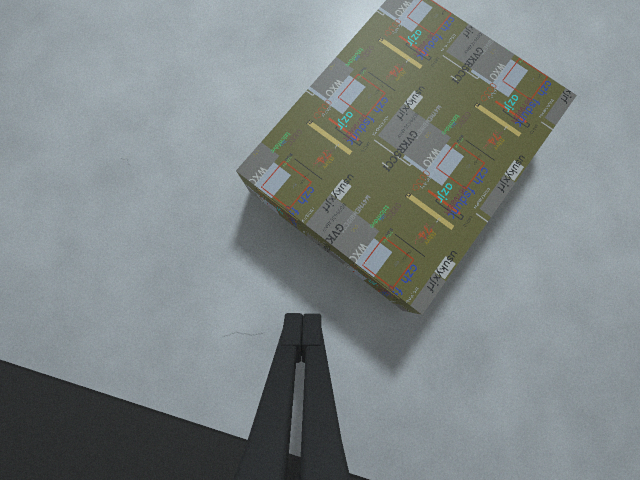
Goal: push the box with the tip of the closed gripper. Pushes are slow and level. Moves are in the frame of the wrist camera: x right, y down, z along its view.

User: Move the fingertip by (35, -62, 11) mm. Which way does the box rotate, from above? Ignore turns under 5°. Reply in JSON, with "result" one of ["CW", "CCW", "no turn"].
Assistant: {"result": "no turn"}
